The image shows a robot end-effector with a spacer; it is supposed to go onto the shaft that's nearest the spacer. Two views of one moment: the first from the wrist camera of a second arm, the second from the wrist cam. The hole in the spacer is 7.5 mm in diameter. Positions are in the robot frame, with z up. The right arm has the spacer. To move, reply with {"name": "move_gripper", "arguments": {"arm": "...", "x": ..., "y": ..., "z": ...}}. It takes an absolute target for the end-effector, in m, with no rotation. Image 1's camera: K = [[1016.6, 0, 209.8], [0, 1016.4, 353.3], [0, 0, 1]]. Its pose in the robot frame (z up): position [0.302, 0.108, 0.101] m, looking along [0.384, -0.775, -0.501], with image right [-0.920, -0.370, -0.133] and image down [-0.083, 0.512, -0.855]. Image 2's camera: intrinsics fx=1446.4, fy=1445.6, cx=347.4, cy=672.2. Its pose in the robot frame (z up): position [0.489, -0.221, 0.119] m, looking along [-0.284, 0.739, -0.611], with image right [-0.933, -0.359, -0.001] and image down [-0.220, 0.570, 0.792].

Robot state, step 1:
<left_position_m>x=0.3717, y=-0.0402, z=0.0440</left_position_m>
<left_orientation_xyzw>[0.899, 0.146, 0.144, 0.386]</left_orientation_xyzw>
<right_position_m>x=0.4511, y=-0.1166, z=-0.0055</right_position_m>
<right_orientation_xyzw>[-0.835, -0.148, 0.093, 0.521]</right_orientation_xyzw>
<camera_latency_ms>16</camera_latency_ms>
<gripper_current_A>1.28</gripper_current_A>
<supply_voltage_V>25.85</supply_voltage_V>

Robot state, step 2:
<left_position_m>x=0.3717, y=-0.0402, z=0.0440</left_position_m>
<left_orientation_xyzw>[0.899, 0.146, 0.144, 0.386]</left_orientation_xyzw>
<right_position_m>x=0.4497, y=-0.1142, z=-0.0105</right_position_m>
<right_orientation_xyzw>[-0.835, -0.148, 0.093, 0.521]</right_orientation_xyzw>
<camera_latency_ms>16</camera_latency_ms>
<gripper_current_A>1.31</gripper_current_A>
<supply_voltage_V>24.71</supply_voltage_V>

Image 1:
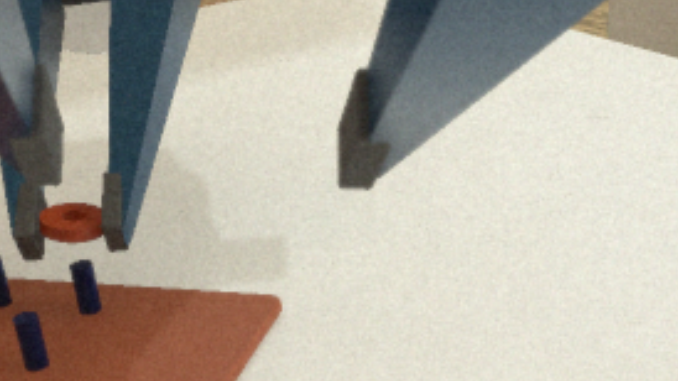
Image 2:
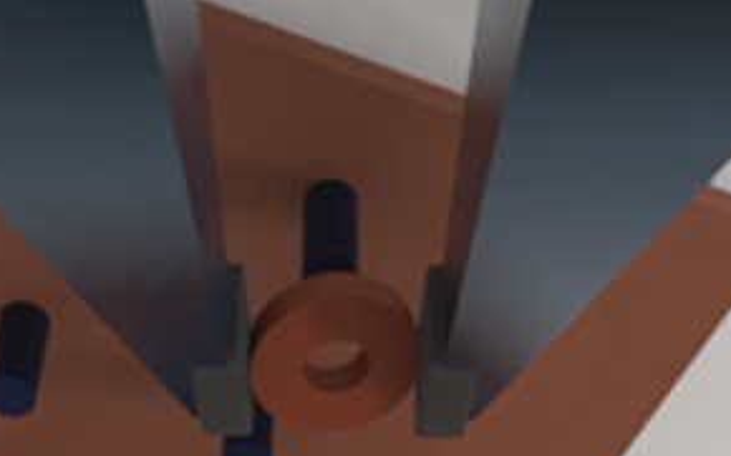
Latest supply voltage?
24.71 V
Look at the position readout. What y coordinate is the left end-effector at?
-0.0402 m
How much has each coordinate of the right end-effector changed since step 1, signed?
x=-0.0014, y=0.0024, z=-0.0050
